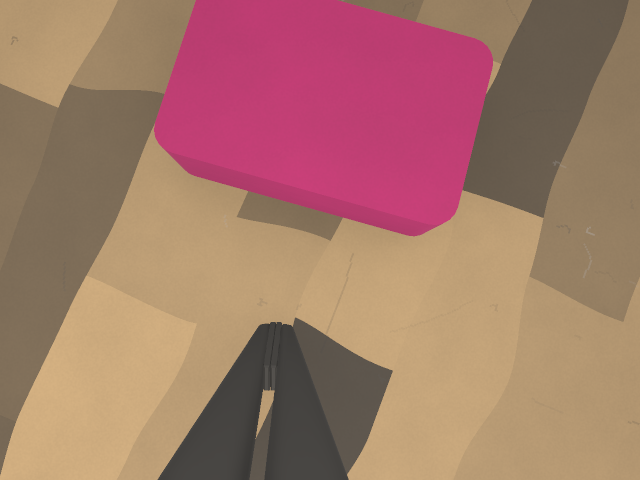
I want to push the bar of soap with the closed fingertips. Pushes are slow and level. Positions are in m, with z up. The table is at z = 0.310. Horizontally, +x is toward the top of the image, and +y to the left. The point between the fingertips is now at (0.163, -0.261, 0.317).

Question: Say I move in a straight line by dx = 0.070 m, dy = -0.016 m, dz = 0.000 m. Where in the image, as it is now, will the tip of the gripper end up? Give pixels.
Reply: (324, 127)

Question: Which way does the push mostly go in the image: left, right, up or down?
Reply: up

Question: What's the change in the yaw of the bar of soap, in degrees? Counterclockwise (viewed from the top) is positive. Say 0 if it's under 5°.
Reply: 0

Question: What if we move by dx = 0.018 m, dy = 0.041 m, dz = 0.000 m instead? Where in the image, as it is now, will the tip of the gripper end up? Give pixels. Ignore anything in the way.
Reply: (151, 278)
